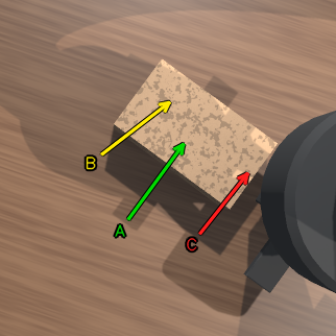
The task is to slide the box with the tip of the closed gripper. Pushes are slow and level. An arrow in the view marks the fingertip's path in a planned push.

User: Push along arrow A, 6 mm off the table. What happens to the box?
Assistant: It slides along with almost no turn.

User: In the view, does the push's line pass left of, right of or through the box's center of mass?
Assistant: Through it

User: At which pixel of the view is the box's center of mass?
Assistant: (192, 135)

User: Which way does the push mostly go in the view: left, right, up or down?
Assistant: up

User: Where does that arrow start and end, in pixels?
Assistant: From (128, 218) to (183, 144)
